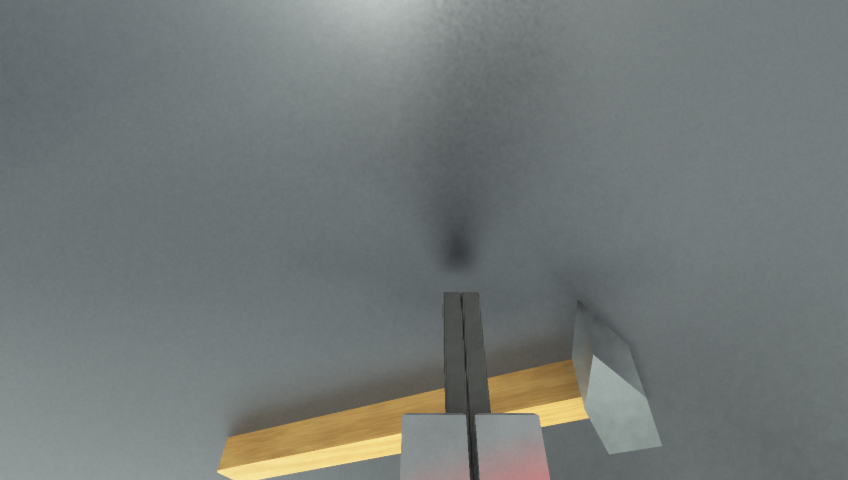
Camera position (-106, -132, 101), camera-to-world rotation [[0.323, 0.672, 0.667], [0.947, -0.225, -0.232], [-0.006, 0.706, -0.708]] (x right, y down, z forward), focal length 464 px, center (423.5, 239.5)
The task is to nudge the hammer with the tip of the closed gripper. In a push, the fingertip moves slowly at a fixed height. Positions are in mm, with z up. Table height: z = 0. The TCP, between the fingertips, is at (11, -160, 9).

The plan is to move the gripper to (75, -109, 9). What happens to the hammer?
It slides, and turns clockwise by about 30° (seen from above).

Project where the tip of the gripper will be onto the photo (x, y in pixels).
(631, 371)

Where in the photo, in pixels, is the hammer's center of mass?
(580, 397)

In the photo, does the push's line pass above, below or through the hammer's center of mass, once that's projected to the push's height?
Above it
